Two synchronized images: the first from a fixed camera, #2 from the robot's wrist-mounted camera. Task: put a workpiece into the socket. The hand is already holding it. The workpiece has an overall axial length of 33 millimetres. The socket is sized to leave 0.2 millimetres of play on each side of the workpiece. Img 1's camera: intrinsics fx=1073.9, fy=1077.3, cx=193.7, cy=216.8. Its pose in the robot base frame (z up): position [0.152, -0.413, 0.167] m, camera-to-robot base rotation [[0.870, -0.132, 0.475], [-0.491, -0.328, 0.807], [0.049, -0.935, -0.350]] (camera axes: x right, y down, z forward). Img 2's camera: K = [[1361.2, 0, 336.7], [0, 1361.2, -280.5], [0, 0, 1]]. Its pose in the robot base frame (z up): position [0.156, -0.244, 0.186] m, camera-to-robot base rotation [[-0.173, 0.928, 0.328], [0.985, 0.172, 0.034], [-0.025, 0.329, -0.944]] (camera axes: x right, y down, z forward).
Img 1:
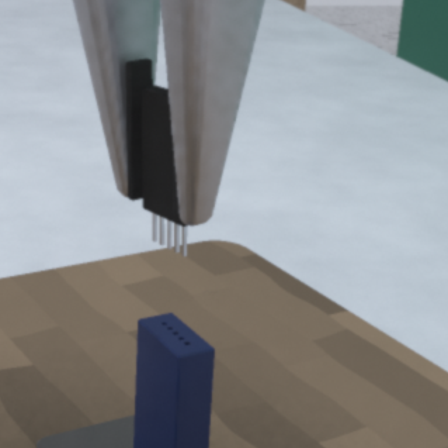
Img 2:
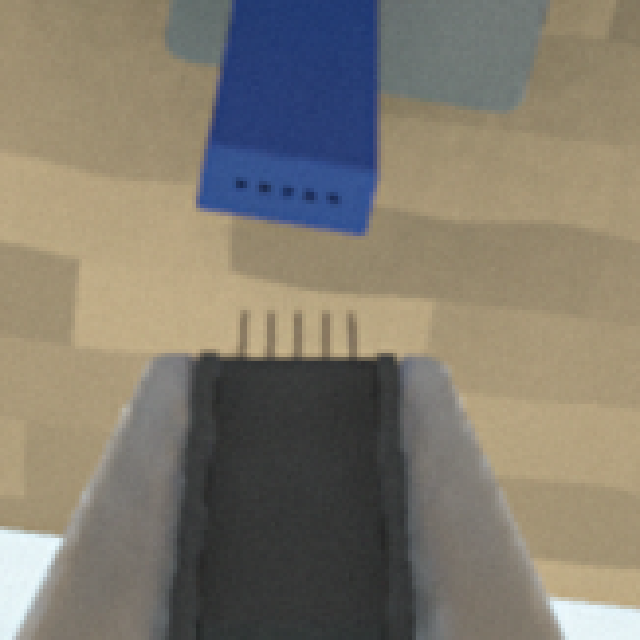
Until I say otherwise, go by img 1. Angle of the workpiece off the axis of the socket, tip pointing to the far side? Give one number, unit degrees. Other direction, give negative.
-0.6

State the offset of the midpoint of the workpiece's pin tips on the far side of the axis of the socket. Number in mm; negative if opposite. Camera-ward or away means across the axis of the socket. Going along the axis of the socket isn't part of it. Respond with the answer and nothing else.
1.2

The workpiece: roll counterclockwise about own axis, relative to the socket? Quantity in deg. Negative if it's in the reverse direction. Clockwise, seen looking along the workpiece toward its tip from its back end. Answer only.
8.5

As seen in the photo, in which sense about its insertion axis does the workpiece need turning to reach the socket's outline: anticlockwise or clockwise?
clockwise

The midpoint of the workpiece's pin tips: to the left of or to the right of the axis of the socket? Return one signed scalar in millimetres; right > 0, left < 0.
-2.1

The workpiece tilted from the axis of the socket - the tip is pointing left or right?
Right

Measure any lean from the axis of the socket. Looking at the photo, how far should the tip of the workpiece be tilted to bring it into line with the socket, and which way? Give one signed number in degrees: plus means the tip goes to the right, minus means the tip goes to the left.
-2.6°
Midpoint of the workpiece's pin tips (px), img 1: (169, 248)
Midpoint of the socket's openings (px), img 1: (175, 333)
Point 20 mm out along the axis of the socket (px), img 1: (179, 245)
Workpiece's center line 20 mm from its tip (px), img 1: (169, 155)
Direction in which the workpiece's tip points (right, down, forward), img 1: [0.00, 0.94, 0.34]
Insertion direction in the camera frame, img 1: [-0.05, 0.94, 0.35]
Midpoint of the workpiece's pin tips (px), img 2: (298, 314)
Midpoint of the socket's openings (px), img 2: (286, 192)
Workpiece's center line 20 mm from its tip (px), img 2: (294, 492)
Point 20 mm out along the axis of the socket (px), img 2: (274, 331)
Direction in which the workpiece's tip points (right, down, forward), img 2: [-0.01, -0.30, 0.95]
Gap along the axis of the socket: 18.8 mm
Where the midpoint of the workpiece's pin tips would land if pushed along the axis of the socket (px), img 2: (307, 186)
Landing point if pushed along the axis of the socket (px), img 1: (165, 330)
